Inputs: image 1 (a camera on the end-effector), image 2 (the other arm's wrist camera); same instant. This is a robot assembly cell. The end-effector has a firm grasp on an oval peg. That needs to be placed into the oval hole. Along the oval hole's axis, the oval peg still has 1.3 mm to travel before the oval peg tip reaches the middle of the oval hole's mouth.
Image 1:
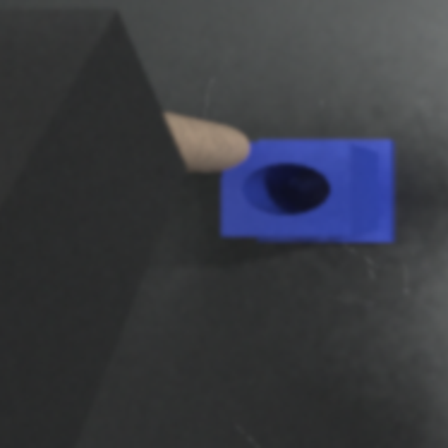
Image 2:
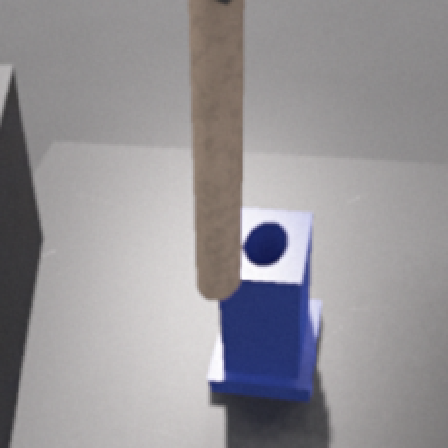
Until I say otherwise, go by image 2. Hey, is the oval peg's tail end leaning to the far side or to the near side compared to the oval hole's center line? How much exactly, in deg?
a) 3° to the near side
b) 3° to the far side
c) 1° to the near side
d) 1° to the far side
b

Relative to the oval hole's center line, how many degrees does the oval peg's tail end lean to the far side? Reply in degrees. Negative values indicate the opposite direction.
3

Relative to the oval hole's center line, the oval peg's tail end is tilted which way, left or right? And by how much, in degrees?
right, 2°

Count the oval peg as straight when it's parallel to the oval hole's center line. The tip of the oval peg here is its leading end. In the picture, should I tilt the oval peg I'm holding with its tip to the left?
No

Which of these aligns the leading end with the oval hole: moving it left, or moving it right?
right

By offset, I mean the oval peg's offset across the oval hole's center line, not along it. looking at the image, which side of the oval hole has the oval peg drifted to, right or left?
left

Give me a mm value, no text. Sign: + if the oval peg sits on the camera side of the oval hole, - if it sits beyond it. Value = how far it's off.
10
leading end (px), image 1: [206, 147]
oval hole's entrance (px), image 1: [286, 189]
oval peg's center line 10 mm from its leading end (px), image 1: [179, 144]
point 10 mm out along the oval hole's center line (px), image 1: [262, 188]
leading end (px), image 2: [219, 277]
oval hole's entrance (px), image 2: [266, 243]
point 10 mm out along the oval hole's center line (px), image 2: [265, 192]
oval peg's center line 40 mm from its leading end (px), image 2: [217, 22]
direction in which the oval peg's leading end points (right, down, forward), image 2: [0.02, 0.81, 0.58]
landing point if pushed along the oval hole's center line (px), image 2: [219, 283]
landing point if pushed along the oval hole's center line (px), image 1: [210, 148]

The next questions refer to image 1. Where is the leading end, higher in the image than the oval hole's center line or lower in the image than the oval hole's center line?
higher

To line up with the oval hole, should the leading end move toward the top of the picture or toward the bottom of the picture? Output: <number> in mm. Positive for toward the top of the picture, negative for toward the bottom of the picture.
-4
